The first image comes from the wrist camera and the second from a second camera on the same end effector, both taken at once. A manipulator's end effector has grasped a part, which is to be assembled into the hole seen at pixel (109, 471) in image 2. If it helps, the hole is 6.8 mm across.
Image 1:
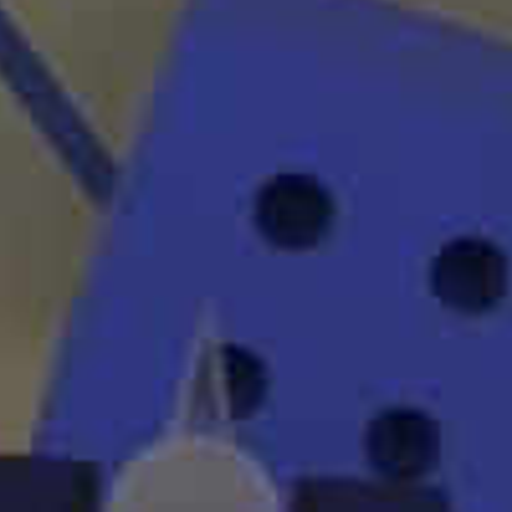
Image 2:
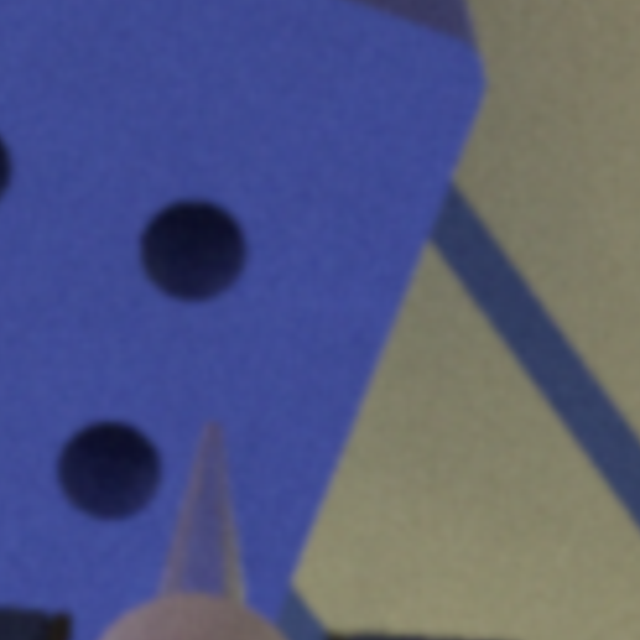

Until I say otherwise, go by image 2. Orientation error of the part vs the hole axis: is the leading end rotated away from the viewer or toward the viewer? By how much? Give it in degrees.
2.0 degrees away

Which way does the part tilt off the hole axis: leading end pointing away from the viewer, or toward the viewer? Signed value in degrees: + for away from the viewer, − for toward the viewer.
2.0

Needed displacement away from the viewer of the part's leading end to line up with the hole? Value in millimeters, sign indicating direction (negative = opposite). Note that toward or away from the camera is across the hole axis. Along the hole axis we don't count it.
6.7
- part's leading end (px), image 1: (208, 312)
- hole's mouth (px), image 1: (293, 211)
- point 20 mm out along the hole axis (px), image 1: (295, 273)
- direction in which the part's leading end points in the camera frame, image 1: [0.01, -0.21, 0.98]
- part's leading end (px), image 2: (212, 430)
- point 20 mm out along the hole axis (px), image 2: (92, 592)
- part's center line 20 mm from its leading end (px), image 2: (204, 541)
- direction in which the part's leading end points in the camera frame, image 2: [0.01, -0.21, 0.98]
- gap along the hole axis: 9.1 mm
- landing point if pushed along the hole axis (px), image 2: (215, 381)
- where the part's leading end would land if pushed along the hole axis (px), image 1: (211, 282)
